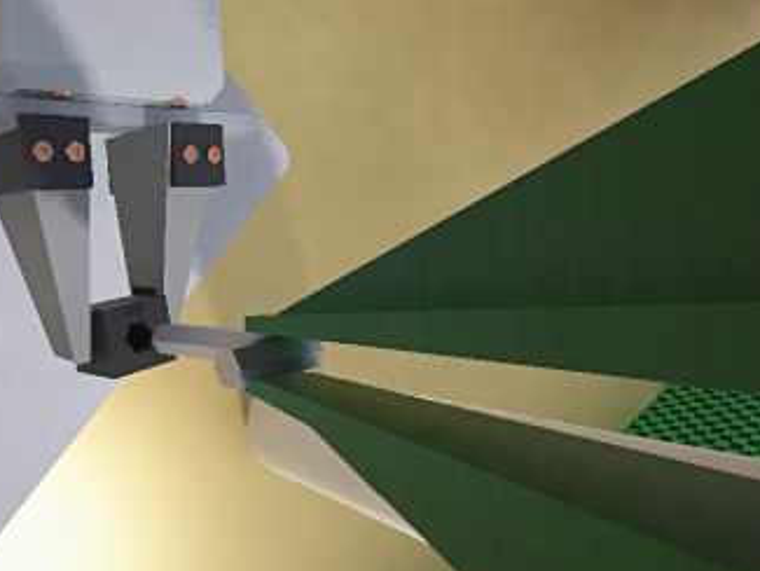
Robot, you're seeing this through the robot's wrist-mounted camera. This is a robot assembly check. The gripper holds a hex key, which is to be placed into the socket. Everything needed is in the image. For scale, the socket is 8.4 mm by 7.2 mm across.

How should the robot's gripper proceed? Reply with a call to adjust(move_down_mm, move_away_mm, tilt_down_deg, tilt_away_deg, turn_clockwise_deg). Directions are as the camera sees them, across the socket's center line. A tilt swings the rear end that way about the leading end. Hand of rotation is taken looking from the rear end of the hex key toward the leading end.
adjust(0.0, 0.1, -1, 0, -5)

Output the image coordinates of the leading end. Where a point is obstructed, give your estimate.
[163, 337]

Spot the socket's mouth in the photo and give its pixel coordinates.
[141, 336]

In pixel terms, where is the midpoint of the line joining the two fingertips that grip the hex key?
[271, 350]

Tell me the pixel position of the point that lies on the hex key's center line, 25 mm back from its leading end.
[223, 344]

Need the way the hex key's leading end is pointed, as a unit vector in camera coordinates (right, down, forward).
[-0.61, 0.00, 0.79]

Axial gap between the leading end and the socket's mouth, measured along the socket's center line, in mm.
11.5 mm

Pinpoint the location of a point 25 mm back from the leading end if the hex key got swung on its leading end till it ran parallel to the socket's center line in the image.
[224, 342]

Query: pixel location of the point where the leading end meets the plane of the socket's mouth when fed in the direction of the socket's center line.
[140, 336]
